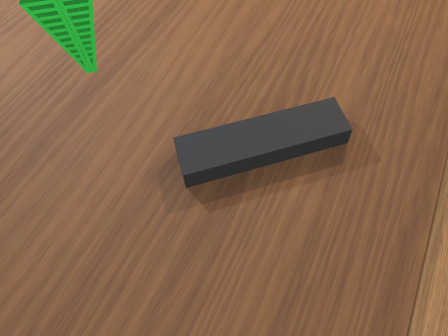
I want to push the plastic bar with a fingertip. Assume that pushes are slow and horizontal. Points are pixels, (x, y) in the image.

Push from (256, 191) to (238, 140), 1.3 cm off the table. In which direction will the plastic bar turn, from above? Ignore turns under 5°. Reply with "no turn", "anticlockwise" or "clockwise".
clockwise

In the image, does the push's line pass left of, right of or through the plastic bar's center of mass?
Left of it

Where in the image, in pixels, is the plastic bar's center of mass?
(263, 140)

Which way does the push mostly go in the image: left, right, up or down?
up
